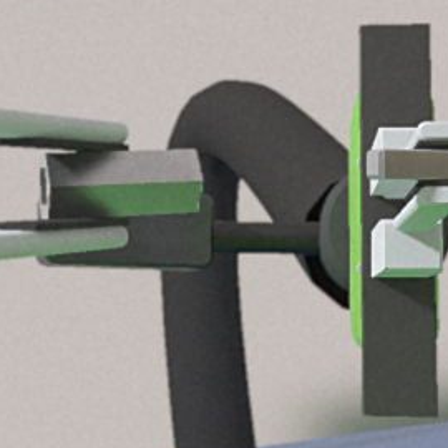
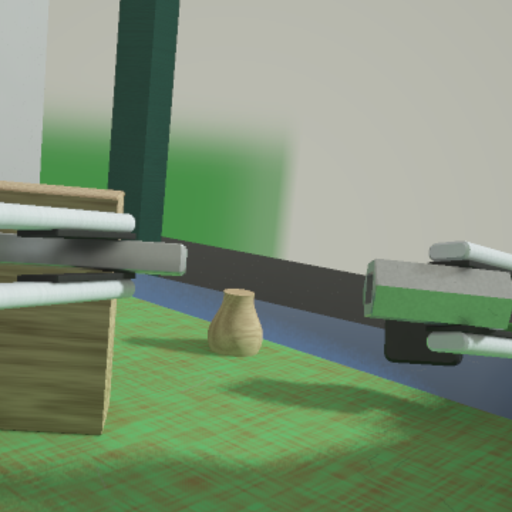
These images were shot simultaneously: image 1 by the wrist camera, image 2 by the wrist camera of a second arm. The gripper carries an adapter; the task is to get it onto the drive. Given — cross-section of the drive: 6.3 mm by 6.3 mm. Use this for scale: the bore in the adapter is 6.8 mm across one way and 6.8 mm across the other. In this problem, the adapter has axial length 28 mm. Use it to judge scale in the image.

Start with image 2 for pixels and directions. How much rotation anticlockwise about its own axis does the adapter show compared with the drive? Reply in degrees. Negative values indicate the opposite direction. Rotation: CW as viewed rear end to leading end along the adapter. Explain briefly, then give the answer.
Across its leading end, its midline runs from (367, 316) to (371, 260)
Matched to the drive, that would run from (366, 316) to (371, 260)
So it's rolled about 1° clockwise
Answer: -1
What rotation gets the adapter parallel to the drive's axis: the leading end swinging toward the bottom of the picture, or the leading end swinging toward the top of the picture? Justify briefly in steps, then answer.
Leading end at (369, 288)
20 mm back along its center line: (463, 297)
If it were straight, that would be at (463, 293)
The difference has a component of 4.1 px toward the bottom of the picture
At about 4.72 px/mm, that's 4.1 / 4.72 = 0.9 mm
Its rear end leans asin(0.9 / 20) = 3° that way, so its leading end points toward the top of the picture
Answer: Down
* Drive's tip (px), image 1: (372, 164)
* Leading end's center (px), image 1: (191, 180)
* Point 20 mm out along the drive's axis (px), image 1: (285, 162)
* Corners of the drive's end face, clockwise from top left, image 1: (365, 152), (379, 151), (379, 176), (365, 177)
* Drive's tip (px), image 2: (185, 260)
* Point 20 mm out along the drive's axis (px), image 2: (278, 266)
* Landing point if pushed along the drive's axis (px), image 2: (184, 276)
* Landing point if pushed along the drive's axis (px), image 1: (368, 182)
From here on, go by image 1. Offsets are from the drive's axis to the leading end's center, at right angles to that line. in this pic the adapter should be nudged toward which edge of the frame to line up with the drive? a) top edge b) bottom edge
a
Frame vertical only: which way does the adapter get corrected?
Toward the top
